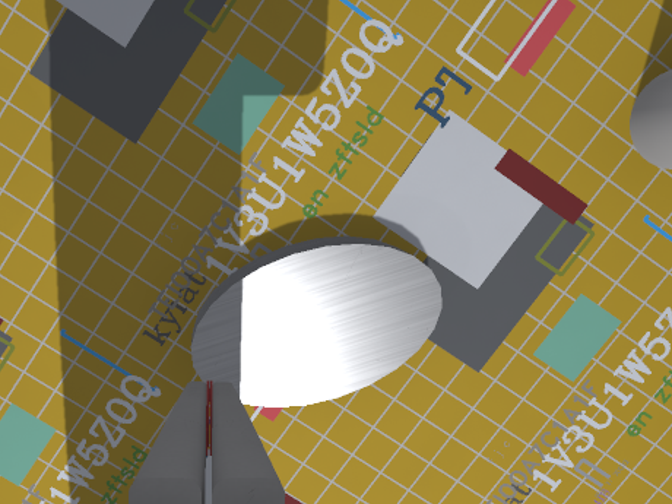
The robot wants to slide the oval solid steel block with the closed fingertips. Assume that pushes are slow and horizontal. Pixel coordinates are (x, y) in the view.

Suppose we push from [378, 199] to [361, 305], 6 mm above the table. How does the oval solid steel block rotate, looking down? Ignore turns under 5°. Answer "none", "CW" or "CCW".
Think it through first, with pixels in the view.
In the view, it goes mostly down.
The center of mass is at [311, 320]. Projected to the push's height, it's at [309, 316].
The push's line passes right of the center of mass.
Pushing down, right of the center of mass, turns it clockwise.
Answer: CW
